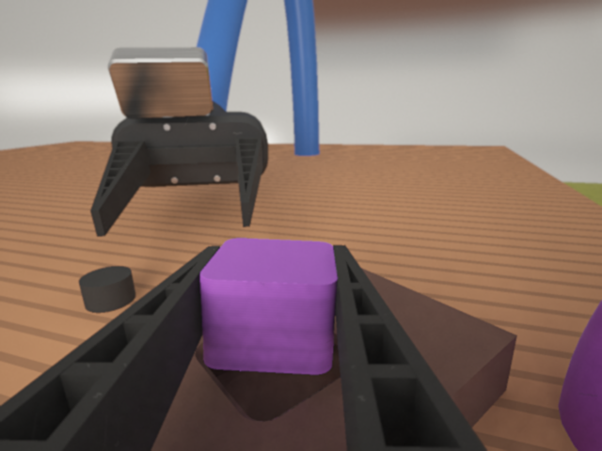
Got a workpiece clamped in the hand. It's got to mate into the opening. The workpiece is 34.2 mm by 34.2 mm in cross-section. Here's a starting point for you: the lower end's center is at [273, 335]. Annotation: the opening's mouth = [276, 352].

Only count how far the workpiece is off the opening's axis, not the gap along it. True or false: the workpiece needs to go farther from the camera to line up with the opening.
False
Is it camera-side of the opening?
No.
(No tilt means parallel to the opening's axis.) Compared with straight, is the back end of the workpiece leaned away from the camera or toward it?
Away from the camera
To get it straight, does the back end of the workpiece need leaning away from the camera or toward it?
Toward the camera
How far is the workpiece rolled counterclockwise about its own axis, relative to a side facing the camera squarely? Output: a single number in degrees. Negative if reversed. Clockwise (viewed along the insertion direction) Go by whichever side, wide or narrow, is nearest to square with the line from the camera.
-6
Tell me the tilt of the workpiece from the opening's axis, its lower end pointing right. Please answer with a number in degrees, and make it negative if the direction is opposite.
-4
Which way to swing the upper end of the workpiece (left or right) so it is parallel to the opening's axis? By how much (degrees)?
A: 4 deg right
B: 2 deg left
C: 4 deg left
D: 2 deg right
C
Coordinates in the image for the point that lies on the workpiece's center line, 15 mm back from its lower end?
[273, 289]
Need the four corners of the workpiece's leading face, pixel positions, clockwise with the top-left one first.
[229, 305], [328, 310], [332, 375], [199, 368]
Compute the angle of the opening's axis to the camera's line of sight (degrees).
52
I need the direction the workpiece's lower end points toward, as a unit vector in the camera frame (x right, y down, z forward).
[-0.03, 0.97, 0.26]
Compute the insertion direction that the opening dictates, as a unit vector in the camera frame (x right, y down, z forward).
[0.02, 0.95, 0.32]
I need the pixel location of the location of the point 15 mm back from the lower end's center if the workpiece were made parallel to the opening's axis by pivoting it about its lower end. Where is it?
[270, 290]
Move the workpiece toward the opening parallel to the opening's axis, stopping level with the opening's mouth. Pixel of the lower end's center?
[274, 350]
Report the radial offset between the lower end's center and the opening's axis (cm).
0.13
